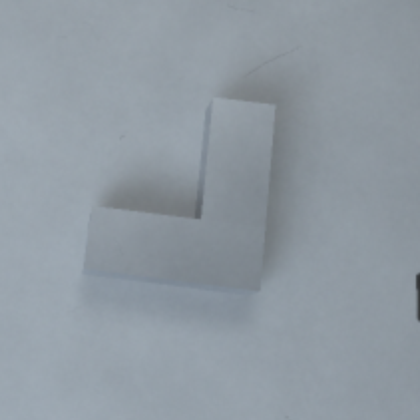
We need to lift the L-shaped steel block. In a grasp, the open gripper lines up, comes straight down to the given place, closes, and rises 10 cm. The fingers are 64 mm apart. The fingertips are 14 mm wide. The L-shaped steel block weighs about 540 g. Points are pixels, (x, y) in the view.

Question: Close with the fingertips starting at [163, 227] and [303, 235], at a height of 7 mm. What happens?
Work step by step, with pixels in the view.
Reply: Way in: a finger hits the L-shaped steel block at [162, 215].
Answer: A finger hits the L-shaped steel block on the way in.
